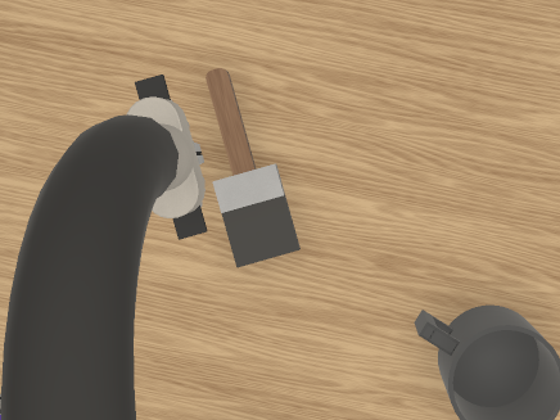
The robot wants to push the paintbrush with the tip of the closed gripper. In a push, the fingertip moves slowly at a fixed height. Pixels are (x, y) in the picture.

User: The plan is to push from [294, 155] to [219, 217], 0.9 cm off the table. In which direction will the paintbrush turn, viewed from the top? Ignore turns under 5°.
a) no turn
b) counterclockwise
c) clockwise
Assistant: c
